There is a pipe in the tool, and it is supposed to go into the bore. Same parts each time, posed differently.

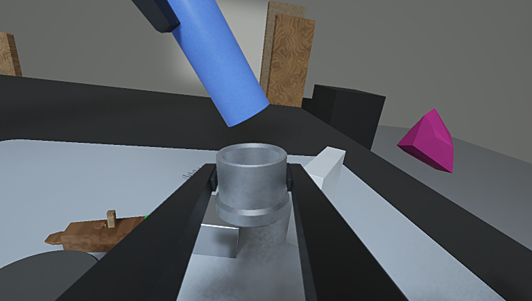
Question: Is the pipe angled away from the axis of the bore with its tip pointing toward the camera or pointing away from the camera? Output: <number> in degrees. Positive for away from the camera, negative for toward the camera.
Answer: -3.0

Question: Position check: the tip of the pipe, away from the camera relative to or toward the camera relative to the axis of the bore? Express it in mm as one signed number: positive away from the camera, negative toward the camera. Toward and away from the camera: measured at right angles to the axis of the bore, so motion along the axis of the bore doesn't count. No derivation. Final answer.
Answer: 12.8

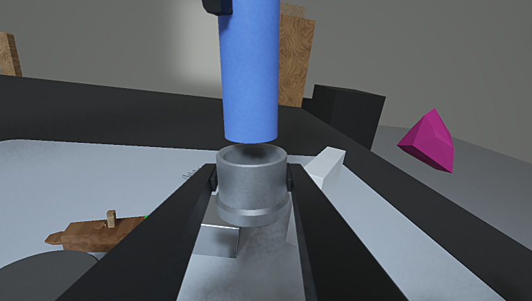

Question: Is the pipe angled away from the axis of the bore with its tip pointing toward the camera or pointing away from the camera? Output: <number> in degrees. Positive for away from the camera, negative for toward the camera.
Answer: 0.0

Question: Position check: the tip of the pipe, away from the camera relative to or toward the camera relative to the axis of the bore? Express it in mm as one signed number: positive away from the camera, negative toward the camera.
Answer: 0.0

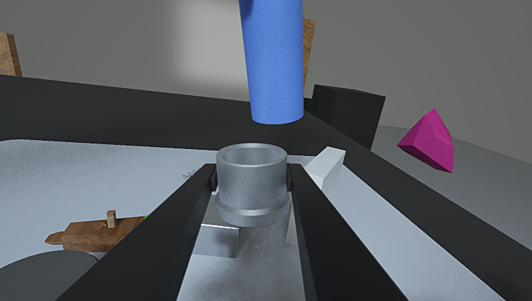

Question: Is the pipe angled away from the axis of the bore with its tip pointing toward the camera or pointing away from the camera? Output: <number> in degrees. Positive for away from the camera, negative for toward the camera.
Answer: 8.4

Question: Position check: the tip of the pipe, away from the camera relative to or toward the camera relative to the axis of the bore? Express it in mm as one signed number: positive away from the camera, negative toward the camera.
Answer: 3.5

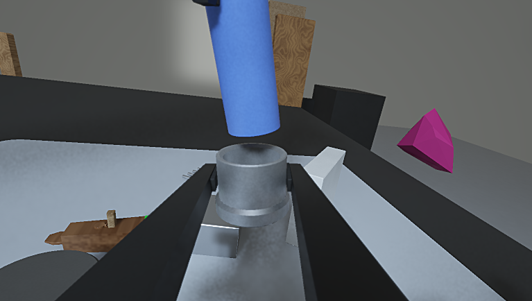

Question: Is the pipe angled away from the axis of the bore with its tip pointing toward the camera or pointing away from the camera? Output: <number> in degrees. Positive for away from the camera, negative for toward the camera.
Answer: 2.7

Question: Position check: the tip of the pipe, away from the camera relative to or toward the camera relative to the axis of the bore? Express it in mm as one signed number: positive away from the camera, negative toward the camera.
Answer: 1.6

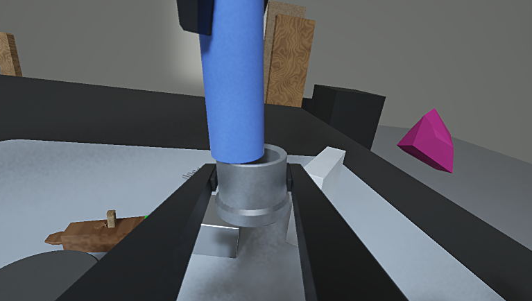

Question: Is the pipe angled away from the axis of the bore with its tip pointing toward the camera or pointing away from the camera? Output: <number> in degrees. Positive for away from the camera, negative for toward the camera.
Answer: 3.7

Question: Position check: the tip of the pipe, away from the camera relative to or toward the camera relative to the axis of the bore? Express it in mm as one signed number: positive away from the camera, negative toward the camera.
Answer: -2.5

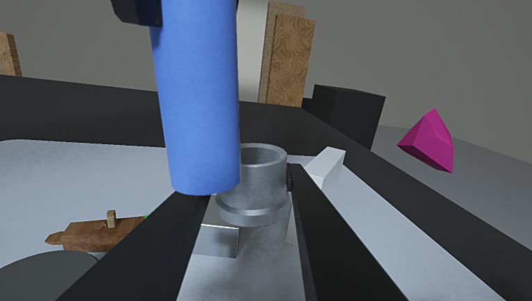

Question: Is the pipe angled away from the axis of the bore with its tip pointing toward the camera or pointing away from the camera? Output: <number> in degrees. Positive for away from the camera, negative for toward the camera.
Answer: -0.2

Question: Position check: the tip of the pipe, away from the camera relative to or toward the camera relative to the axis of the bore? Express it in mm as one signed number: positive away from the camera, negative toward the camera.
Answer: -23.0

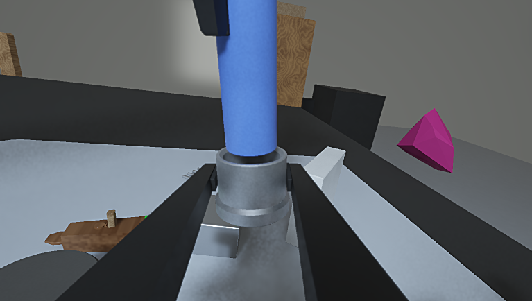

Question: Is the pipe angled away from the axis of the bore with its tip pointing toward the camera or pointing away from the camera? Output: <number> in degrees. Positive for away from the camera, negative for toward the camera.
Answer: 4.2

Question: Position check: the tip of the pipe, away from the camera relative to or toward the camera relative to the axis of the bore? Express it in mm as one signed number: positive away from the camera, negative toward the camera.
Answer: 1.9

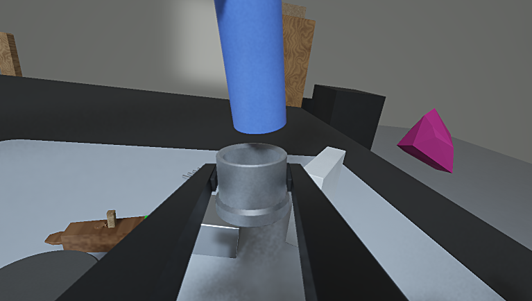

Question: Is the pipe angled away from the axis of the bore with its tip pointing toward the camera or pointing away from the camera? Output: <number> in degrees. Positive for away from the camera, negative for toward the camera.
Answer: 10.5

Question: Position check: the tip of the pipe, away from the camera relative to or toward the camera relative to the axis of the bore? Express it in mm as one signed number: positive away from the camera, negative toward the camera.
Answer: 1.0
